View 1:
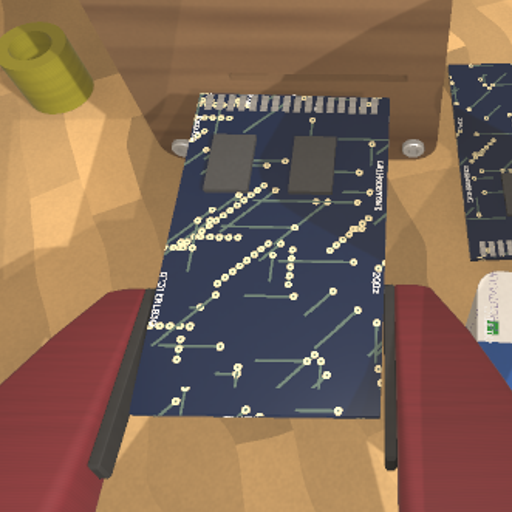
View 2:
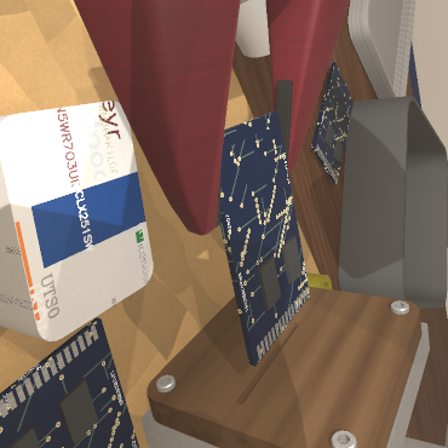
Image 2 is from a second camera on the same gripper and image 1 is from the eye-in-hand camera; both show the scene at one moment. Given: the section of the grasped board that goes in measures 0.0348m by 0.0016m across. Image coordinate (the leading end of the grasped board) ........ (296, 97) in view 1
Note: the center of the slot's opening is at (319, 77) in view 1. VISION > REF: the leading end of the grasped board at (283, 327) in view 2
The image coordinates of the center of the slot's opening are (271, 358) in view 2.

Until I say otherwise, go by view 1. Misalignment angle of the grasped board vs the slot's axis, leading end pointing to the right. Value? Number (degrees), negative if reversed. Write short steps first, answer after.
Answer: Leading end at (296, 97)
50 mm back along its center line: (262, 366)
If it were straight, that would be at (268, 363)
The difference has a component of 6.7 px to the left
At about 7.11 px/mm, that's 6.7 / 7.11 = 0.9 mm
Its rear end leans asin(0.9 / 50) = 1° that way, so its leading end points to the right
=> 1
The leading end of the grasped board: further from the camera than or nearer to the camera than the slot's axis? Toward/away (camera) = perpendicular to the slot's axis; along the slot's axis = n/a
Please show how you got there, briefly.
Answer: View 1: leading end at (296, 97), slot at (319, 77)
View 2: leading end at (283, 327), slot at (271, 358)
Let g be the gap along the axis, d the offset away from view 1's camera, and s the offset to the right in view 1
s ≈ -3.9 mm
In view 1 it looks 4.0 mm out along the axis: 0.73 g + 0.69 d + 0.02 s = 4.0
In view 2 it looks 4.8 mm across the axis (right is positive): -0.72 d - 0.69 s = 4.8
Solving: g = 8.4 mm, d = -2.9 mm
=> nearer
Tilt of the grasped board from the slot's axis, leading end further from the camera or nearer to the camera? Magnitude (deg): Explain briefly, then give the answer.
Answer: If it were straight, the grasped board would be seen about 49° from end-on
It's seen about 51° from end-on
Its rear end leans 51 - 49 = 2° further from the camera, so its leading end points nearer to the camera
=> nearer, 2°
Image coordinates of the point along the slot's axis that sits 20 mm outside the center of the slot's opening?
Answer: (312, 159)
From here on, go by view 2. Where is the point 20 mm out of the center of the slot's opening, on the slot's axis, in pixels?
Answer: (259, 293)
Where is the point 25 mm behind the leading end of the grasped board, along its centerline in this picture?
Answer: (266, 241)
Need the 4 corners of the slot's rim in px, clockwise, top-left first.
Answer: (293, 322), (299, 323), (242, 404), (235, 402)
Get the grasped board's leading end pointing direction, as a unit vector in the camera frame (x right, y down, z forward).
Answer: [0.20, 0.97, 0.17]
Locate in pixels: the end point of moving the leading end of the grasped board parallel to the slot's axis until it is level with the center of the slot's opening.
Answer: (287, 353)
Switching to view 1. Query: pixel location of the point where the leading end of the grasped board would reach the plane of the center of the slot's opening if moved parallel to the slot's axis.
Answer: (299, 64)
